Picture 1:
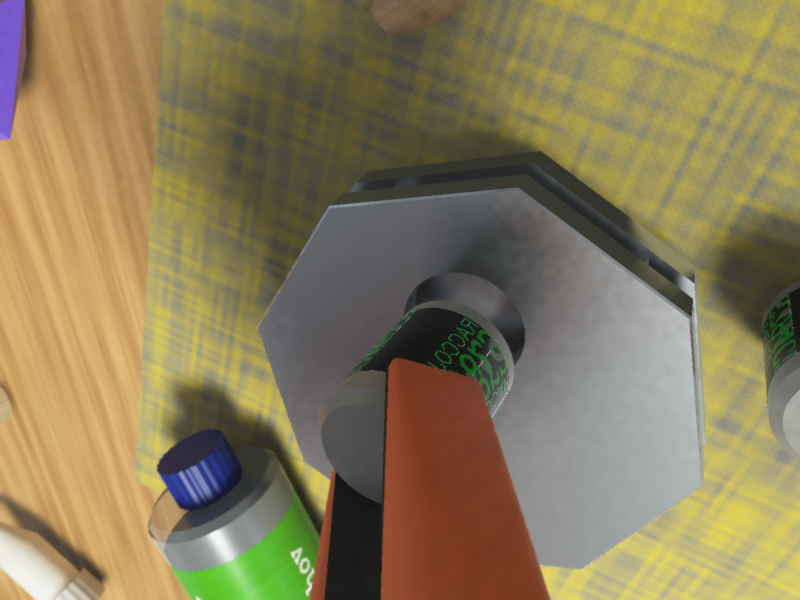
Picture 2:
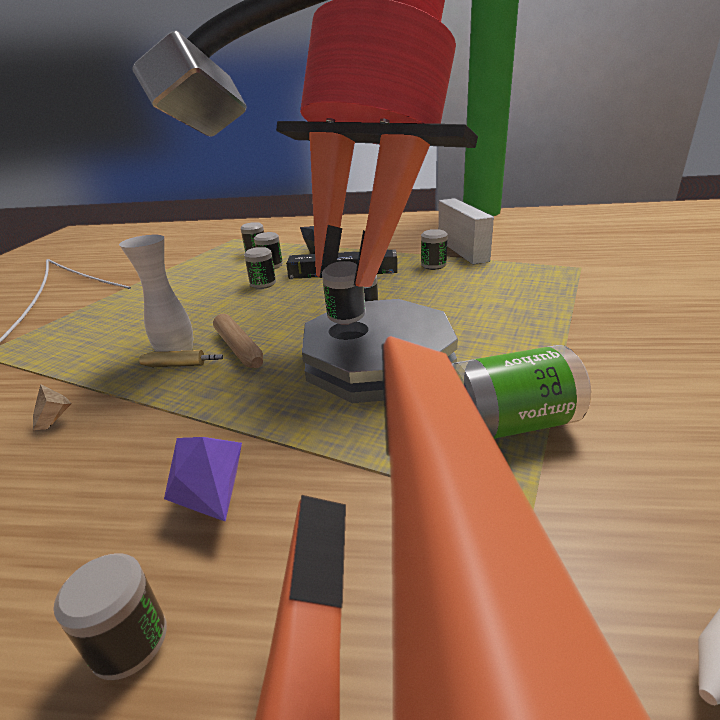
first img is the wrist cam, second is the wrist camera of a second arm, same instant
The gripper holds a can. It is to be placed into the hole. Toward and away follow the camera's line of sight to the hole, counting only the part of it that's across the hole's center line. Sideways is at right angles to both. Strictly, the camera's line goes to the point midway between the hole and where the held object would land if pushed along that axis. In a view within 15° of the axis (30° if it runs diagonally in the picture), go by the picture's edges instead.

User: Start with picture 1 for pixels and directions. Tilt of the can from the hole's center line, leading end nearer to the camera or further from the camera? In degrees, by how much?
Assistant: nearer, 4°
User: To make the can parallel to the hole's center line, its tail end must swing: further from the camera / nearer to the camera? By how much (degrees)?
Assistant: nearer, 4°
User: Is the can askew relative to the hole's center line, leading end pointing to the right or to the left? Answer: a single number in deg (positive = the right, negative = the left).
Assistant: 6
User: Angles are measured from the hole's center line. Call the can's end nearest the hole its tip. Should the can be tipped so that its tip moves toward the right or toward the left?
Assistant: Its tip should move toward the left.
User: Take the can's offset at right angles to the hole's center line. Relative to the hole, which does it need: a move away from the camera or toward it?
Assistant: away
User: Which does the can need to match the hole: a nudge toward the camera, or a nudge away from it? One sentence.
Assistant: It needs a nudge away from the camera.
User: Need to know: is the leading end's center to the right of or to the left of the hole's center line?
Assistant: right
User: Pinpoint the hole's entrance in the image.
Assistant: [462, 329]
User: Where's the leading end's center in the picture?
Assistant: [458, 351]
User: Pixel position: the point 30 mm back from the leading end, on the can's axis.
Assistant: [379, 450]
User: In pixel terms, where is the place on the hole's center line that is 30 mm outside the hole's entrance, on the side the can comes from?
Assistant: [411, 420]
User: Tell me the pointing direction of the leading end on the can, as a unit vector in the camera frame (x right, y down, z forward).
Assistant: [0.47, -0.47, 0.75]
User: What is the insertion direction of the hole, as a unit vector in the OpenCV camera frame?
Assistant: [0.35, -0.47, 0.81]
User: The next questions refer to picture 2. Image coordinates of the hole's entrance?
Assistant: [348, 330]
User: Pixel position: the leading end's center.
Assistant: [346, 315]
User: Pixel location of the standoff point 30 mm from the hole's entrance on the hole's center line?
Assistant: [344, 284]
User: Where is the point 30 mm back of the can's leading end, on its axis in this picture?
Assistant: [342, 271]
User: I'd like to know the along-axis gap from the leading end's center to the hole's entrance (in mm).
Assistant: 9.1 mm
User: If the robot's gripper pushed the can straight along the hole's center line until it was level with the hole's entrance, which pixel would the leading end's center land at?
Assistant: [347, 328]
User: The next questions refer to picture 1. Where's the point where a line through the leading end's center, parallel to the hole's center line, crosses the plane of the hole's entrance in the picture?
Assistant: [471, 326]
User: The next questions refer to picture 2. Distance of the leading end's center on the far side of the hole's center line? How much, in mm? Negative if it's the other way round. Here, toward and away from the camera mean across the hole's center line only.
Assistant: 1.9
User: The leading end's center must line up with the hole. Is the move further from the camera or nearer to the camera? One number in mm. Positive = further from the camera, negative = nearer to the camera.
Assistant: -1.9
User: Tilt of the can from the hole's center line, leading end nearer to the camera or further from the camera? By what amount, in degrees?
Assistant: further, 7°
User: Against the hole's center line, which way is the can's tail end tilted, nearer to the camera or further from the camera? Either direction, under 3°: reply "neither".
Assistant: nearer
